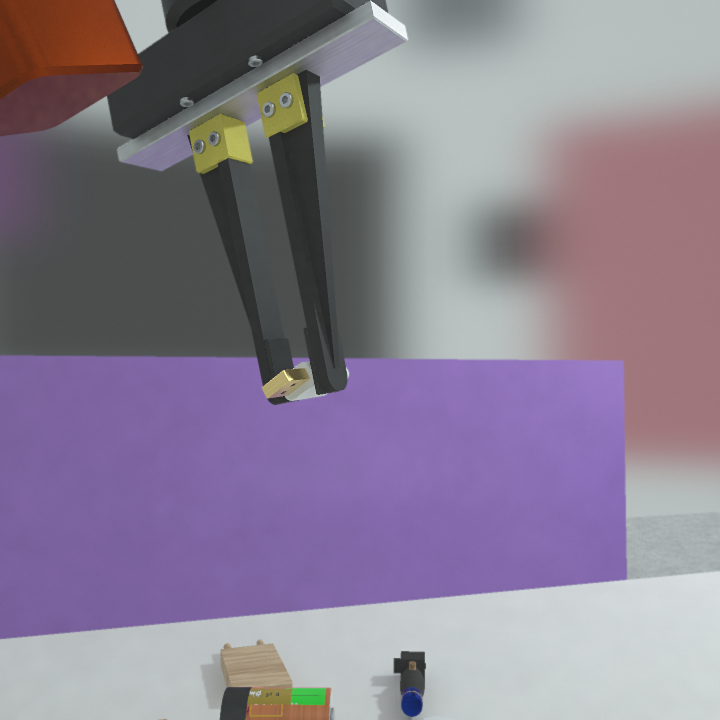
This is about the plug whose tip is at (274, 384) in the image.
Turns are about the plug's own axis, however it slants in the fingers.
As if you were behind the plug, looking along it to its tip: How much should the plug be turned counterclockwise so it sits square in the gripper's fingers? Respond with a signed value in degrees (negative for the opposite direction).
19.9
